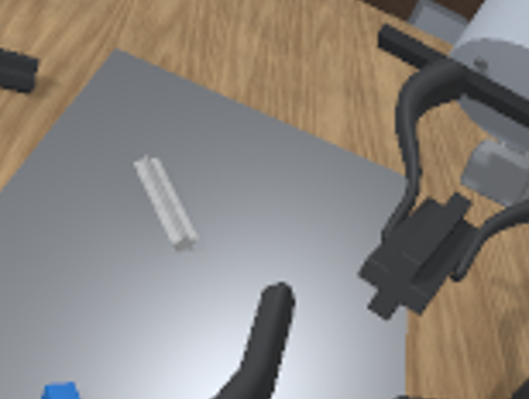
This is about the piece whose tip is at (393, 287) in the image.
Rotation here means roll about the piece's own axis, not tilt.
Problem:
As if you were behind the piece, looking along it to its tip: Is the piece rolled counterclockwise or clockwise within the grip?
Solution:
counterclockwise
